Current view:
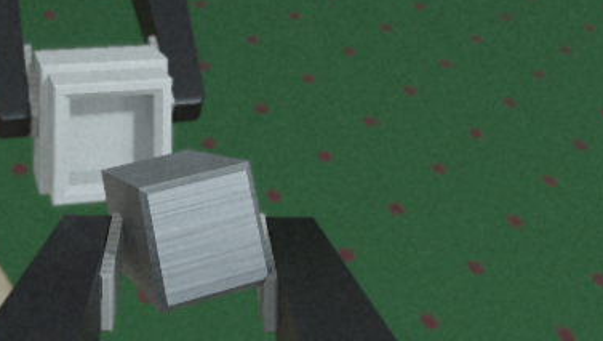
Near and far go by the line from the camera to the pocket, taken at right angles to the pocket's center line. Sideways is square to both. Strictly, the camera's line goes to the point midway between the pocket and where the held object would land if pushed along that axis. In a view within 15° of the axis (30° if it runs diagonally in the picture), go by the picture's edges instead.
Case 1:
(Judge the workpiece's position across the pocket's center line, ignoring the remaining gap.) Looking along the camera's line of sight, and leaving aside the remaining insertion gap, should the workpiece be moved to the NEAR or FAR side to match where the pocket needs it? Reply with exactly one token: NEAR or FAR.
NEAR
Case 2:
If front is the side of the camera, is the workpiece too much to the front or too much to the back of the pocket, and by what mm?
Too much to the back, 3 mm.
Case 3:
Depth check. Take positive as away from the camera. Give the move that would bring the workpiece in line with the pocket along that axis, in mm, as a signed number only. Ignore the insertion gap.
-3
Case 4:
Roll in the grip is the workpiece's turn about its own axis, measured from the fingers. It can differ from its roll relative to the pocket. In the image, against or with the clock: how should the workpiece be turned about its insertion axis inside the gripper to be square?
with the clock
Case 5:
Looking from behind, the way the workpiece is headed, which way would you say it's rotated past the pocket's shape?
Counterclockwise.
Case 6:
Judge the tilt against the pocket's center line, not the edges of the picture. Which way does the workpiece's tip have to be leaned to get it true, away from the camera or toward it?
Toward
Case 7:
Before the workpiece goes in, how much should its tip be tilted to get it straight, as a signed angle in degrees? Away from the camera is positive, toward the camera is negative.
-15°
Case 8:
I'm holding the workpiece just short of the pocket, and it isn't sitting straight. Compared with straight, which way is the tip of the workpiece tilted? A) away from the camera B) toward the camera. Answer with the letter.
A
